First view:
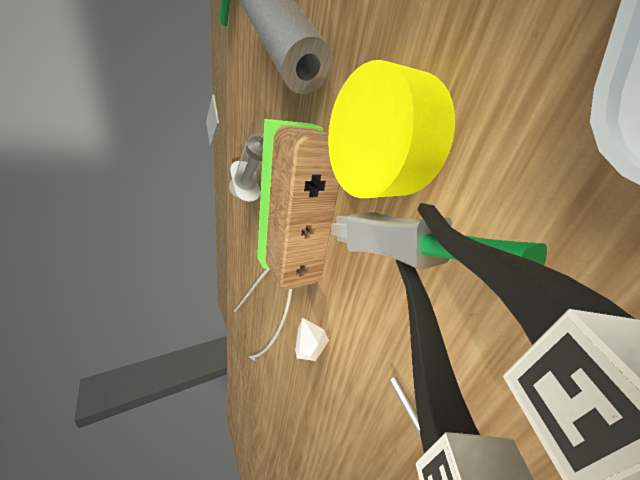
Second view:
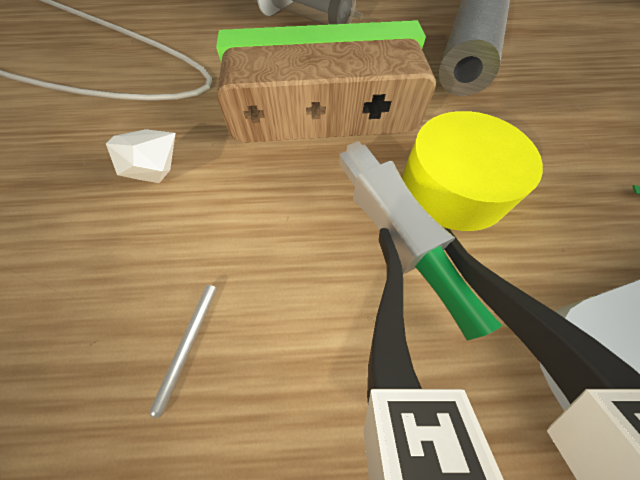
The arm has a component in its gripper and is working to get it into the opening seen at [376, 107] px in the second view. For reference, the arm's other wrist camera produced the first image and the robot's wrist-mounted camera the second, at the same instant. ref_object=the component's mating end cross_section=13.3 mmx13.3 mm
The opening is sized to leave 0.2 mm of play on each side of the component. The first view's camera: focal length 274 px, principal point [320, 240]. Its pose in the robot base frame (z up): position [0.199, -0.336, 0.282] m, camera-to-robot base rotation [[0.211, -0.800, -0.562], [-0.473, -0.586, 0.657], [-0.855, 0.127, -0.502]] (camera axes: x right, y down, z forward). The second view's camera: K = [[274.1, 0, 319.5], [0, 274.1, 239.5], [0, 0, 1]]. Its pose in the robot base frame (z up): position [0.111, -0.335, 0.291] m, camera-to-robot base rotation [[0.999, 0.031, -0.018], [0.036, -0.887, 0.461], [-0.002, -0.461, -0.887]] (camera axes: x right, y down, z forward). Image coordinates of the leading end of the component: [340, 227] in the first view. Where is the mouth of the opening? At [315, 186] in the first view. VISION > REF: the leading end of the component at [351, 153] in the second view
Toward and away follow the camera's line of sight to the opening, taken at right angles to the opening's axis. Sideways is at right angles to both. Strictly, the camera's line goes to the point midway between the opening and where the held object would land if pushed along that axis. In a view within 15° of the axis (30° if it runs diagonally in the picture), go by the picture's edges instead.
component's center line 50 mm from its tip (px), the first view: [415, 239]
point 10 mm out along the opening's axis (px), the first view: [323, 192]
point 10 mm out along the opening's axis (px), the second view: [380, 121]
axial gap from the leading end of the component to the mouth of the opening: 0.0240 m
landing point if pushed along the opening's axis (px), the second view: [344, 118]
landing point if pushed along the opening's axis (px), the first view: [319, 210]
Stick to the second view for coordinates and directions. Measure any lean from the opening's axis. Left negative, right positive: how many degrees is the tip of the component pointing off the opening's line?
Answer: -20°
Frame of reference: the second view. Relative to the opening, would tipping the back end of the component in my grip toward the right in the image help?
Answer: No
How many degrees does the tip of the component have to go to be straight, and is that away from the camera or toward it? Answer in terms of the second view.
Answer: 7°, away from the camera
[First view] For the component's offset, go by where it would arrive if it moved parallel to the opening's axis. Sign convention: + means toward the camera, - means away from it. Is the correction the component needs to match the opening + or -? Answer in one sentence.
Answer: The correction is +.
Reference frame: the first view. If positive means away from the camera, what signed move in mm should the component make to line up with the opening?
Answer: -13.2 mm
